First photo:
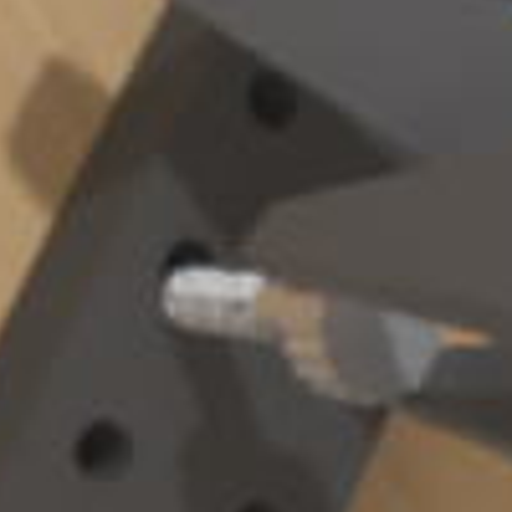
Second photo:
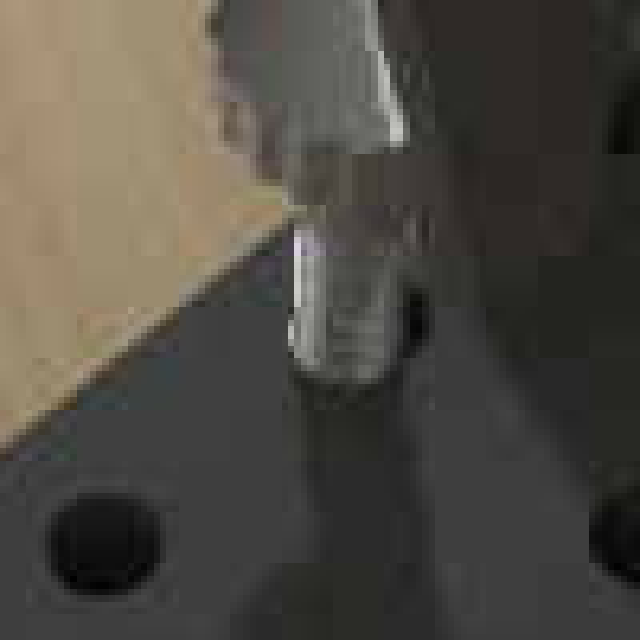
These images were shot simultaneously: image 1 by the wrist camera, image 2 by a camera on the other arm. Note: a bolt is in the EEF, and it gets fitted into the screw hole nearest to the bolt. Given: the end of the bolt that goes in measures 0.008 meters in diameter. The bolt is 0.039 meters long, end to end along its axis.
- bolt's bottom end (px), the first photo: (189, 297)
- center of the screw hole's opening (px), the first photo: (190, 269)
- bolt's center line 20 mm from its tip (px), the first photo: (282, 308)
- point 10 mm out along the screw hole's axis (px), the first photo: (227, 271)
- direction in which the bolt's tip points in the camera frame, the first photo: [-0.67, -0.12, 0.73]
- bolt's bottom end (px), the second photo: (346, 340)
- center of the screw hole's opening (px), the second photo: (376, 317)
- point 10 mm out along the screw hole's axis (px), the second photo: (369, 238)
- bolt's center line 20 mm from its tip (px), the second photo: (358, 190)
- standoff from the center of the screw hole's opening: 1.8 mm
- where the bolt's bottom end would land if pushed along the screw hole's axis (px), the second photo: (348, 354)
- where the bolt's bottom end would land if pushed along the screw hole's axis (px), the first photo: (183, 297)

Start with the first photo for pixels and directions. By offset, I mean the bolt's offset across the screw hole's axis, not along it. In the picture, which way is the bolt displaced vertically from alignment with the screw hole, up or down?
Down

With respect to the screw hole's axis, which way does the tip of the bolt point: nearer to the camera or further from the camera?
nearer

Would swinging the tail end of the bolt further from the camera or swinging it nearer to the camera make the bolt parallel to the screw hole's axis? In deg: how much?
6° nearer

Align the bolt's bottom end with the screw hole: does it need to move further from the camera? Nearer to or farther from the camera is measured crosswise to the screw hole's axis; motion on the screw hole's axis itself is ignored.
yes

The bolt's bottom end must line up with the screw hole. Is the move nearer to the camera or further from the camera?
further

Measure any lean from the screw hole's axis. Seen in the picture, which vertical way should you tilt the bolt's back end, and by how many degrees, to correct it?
Up, 2°

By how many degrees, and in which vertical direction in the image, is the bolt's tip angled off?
2° up
